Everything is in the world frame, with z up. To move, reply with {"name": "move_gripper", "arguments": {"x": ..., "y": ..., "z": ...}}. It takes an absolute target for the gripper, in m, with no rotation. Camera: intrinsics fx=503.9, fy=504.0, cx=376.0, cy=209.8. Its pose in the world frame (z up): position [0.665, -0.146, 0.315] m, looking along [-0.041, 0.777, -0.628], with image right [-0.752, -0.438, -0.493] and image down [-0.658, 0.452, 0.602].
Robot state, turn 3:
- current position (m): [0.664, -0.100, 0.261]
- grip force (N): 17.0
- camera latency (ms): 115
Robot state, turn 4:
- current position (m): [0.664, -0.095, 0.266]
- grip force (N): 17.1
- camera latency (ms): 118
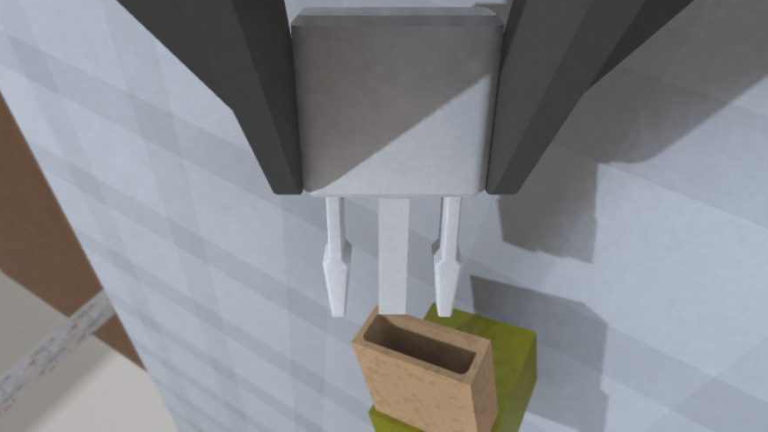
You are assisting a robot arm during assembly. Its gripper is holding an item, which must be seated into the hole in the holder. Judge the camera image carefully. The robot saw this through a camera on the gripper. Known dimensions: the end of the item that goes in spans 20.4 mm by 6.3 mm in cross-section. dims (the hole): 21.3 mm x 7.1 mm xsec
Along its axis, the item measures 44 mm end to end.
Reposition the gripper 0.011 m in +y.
{"name": "move_gripper", "arguments": {"x": 0.664, "y": -0.084, "z": 0.266}}
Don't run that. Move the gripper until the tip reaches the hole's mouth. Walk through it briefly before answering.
Now at [0.664, -0.095, 0.266]
Move by [-0.011, 0.011, -0.005]
x: 0.664 - 0.011 = 0.653
y: -0.095 + 0.011 = -0.084
z: 0.266 - 0.005 = 0.261
Answer: {"name": "move_gripper", "arguments": {"x": 0.653, "y": -0.084, "z": 0.261}}
